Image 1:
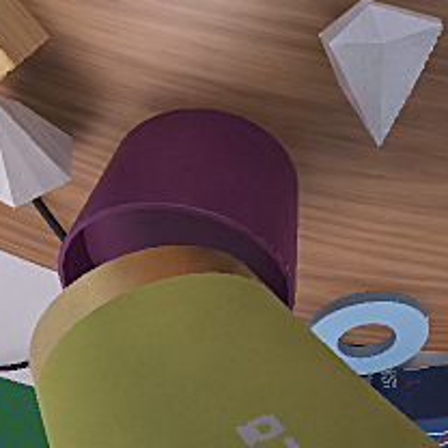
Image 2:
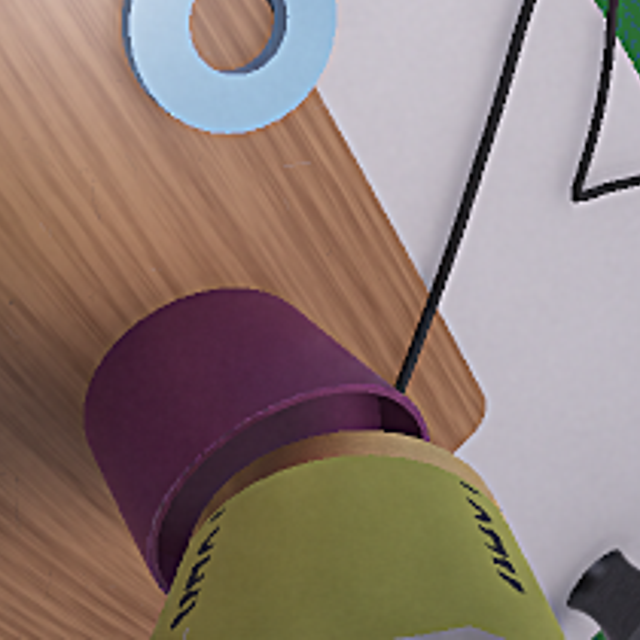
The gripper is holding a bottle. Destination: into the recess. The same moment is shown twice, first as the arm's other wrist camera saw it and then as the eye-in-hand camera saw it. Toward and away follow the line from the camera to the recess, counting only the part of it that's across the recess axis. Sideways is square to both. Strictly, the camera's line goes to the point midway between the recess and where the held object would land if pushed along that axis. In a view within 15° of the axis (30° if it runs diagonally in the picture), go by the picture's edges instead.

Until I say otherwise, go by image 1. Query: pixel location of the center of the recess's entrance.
[172, 294]
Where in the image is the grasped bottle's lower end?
[151, 339]
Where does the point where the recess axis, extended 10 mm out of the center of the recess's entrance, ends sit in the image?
[164, 318]
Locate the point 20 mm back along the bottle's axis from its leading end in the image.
[178, 387]
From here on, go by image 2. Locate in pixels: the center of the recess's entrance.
[300, 512]
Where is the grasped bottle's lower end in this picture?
[346, 561]
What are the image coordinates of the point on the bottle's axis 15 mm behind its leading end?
[347, 597]
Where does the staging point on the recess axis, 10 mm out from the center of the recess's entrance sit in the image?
[322, 538]
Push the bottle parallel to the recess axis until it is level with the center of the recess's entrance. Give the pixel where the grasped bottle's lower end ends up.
[305, 514]
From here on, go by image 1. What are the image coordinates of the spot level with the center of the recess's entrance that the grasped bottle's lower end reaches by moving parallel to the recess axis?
[166, 294]
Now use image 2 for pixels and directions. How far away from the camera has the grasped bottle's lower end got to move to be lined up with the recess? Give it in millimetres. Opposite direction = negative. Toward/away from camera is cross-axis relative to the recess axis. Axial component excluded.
-1.6
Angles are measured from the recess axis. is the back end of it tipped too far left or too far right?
left
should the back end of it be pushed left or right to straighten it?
right
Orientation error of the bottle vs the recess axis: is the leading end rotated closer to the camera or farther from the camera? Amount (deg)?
30° farther
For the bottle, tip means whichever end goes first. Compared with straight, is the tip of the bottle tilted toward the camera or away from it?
The tip is tilted 30° away from the camera.
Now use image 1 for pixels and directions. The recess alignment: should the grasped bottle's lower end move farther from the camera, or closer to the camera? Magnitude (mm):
0.5 mm closer
